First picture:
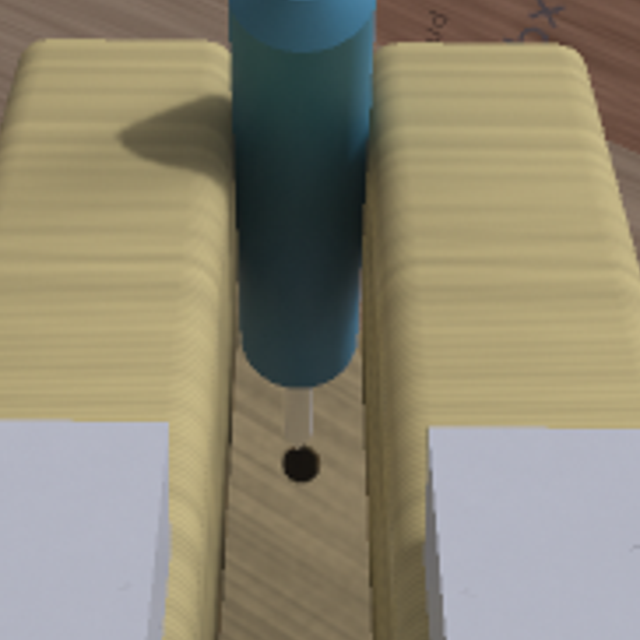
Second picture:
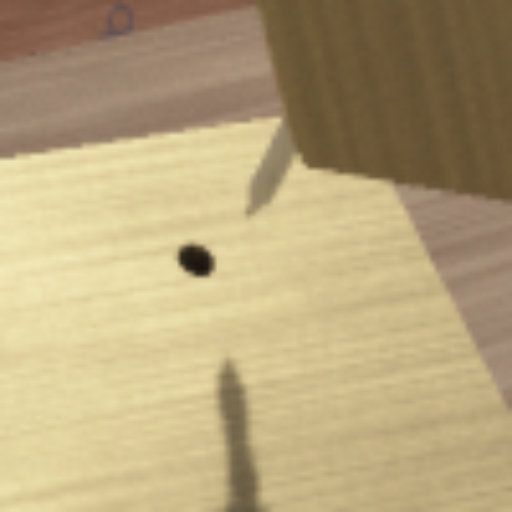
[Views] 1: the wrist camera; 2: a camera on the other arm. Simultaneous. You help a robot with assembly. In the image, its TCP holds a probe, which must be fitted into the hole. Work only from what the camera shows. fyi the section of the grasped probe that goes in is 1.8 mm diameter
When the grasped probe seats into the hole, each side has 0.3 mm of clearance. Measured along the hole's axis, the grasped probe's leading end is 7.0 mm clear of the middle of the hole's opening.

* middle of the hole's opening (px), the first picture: [300, 464]
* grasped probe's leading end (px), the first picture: [297, 447]
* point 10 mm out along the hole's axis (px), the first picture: [301, 402]
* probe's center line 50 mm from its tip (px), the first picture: [301, 26]
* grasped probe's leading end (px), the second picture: [248, 215]
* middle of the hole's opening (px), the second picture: [196, 260]
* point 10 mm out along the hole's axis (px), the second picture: [241, 171]
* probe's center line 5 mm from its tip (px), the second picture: [272, 170]
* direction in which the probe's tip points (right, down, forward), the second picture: [-0.41, 0.51, 0.76]
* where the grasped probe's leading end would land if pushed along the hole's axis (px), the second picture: [216, 277]
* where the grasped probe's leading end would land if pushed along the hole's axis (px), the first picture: [297, 490]
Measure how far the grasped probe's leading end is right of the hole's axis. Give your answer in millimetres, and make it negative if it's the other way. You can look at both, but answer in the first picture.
-0.2
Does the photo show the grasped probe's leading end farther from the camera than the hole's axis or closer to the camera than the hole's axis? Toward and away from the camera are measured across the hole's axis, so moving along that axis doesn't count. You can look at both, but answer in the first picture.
closer
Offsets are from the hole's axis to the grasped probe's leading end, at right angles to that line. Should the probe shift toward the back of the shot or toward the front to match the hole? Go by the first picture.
Toward the back
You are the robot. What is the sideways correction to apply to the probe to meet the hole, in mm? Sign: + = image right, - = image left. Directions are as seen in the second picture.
-1.7 mm
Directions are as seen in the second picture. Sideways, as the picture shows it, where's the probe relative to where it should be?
Too far right
